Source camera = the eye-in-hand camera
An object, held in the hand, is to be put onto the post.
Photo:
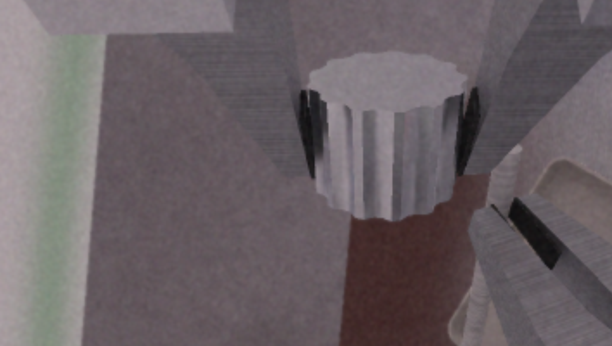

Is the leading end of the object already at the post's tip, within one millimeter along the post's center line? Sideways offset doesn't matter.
yes
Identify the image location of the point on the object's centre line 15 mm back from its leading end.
(386, 105)
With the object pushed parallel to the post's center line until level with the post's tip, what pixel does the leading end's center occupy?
(385, 182)
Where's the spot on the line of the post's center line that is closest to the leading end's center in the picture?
(509, 146)
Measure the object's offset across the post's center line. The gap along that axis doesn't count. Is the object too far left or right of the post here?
left
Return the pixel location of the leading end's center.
(385, 181)
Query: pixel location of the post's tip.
(508, 147)
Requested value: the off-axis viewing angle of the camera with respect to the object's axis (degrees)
59°
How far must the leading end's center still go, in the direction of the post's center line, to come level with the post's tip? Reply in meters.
0.000 m
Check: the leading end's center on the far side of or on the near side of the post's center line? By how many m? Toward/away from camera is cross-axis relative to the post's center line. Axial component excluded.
near side, 0.018 m
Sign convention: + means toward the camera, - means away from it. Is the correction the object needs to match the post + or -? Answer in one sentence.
The correction is -.
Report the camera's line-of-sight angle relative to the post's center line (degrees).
64°
